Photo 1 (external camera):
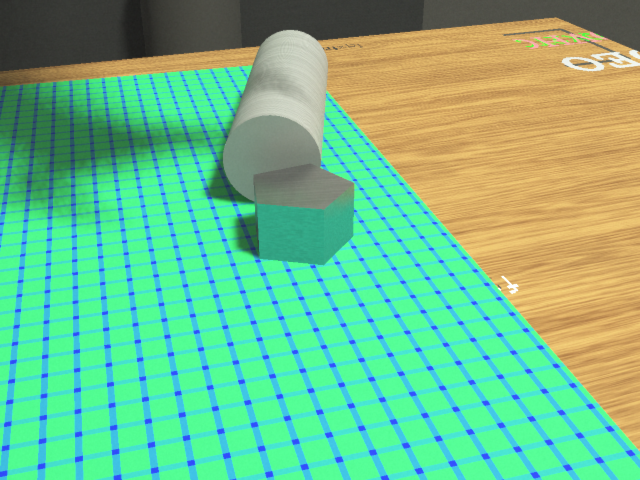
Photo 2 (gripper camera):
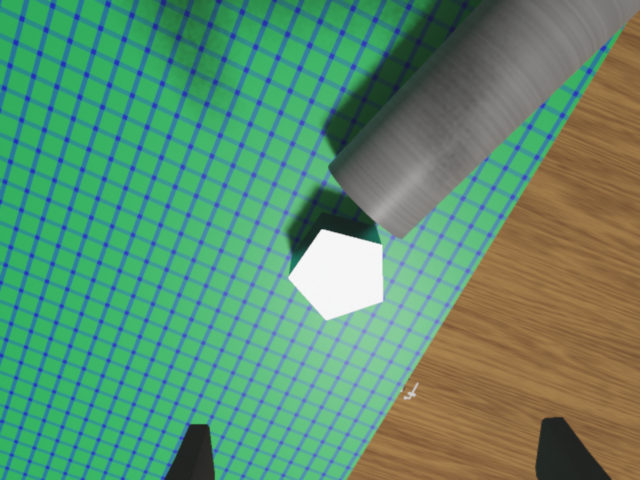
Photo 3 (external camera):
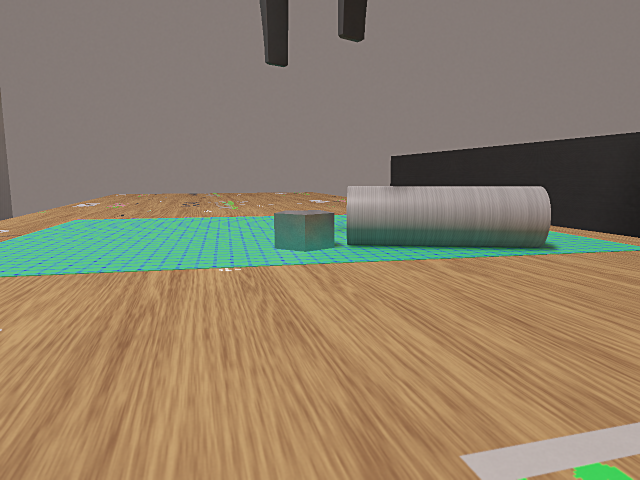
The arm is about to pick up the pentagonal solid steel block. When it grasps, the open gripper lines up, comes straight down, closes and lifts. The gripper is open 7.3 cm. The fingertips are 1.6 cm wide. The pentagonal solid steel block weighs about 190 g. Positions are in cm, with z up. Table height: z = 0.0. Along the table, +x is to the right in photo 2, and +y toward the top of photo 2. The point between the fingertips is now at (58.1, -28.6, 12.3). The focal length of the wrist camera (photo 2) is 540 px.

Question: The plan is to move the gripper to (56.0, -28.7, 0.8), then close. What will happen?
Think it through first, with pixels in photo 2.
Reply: Open fingertips: (214, 260) and (386, 256)
Their height above the table: 0.8 cm
Way in: clear.
The fingers overlap it by 1.5 cm from their tips.
Width at the pads: 3.6 cm
Once gripped, the pads press on it head-on.
Weight: about 190 g
Center of mass: (339, 264), 0.2 cm horizontally from the middle of where it's gripped
The pads can hold that.
Answer: It's held firmly, and lifts cleanly.

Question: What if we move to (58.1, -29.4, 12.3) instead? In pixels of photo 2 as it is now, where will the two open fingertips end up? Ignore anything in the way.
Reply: (214, 477) and (533, 471)

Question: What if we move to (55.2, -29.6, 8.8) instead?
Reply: (136, 393) and (387, 388)

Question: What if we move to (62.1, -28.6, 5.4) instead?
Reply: (365, 308) and (577, 304)

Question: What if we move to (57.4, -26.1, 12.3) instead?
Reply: (171, 352) and (521, 345)

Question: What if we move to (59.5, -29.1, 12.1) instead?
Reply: (272, 458) and (590, 452)

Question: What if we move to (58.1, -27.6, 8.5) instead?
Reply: (234, 326) and (492, 321)

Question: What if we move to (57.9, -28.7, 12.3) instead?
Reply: (200, 451) and (526, 445)
